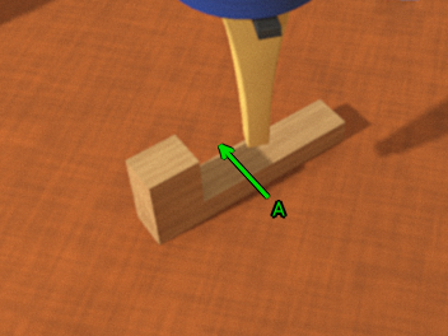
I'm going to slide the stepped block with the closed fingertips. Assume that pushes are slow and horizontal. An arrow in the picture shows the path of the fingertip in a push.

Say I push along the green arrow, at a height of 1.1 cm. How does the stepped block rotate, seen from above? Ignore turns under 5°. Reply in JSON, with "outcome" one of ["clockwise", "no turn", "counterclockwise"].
{"outcome": "counterclockwise"}
